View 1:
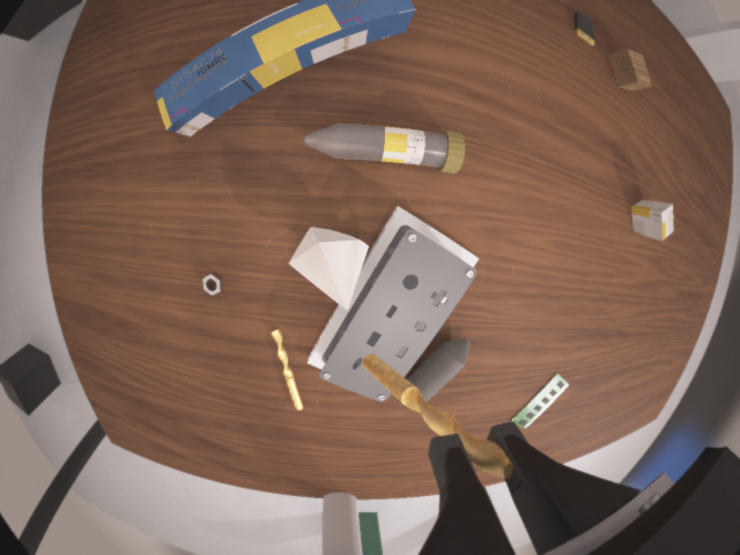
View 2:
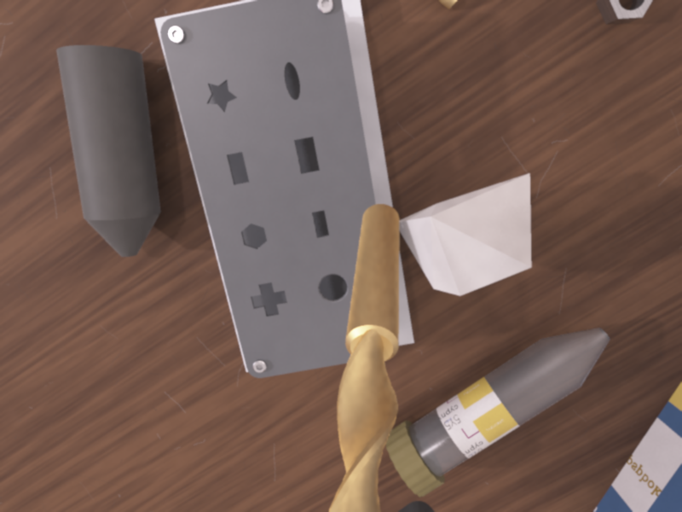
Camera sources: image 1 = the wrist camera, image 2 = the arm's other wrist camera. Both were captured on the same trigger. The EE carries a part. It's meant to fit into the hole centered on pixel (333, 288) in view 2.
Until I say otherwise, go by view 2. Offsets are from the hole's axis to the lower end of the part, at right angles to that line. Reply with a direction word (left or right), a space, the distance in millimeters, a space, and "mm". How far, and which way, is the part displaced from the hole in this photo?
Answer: right 11.6 mm
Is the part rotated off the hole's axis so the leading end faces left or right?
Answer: Right
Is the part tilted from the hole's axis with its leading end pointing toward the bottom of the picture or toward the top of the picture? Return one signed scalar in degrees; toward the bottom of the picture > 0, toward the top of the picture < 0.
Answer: -21
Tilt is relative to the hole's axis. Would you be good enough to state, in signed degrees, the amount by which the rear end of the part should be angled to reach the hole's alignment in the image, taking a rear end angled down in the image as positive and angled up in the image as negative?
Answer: -21°
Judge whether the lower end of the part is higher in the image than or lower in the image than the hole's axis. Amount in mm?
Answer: 36.6 mm higher
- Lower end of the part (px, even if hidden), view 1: (369, 361)
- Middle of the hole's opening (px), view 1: (410, 282)
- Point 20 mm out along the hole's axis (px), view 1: (417, 292)
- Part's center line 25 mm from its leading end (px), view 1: (393, 381)
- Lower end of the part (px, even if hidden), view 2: (380, 218)
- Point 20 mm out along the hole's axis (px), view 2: (332, 306)
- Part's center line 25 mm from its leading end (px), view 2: (376, 286)
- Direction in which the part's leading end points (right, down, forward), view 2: [0.11, -0.57, 0.82]
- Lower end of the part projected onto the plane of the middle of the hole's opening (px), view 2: (364, 191)
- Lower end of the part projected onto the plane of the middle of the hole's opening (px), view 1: (363, 310)
